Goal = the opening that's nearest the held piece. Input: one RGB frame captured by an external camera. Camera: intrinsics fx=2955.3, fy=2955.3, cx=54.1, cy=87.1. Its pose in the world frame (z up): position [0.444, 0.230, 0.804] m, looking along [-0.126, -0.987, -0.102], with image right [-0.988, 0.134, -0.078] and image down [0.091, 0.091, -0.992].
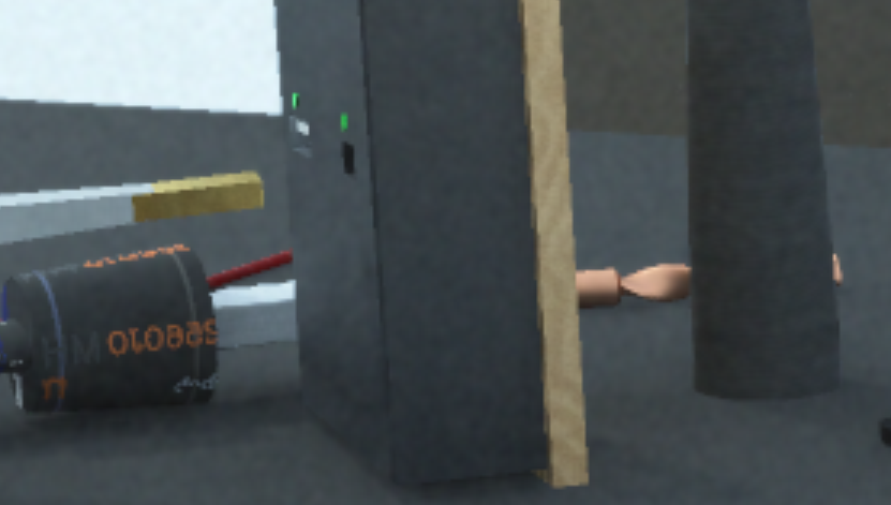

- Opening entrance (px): (348, 160)
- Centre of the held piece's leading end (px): (260, 189)
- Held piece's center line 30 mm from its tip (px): (29, 215)
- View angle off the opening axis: 77 degrees
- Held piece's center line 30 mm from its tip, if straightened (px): (29, 211)
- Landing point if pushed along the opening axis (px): (349, 180)
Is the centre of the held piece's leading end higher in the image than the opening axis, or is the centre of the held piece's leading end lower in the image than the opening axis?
Lower
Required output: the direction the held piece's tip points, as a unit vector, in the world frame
[-1.00, 0.05, 0.03]
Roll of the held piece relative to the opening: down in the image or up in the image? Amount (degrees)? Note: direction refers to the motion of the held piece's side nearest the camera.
Can't tell exactly from this view: probably between 24 degrees up and 13 degrees down. A closer look or another angle would help.
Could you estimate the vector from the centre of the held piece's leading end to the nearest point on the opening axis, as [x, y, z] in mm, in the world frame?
[0.0, 0.2, 2.7]
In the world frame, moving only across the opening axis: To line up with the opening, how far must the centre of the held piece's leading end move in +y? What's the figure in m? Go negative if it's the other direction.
+0.0002
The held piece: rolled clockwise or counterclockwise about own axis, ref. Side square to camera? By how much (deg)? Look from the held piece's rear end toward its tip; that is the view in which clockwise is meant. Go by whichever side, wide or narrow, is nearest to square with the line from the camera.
Unclear from this view: somewhere between 38 degrees clockwise and 0 degrees. I'd look again from closer, or from another side.
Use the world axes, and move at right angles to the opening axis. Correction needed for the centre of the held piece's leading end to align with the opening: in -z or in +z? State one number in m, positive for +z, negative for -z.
+0.0027
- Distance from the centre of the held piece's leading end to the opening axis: 0.0027 m
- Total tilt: 3 degrees
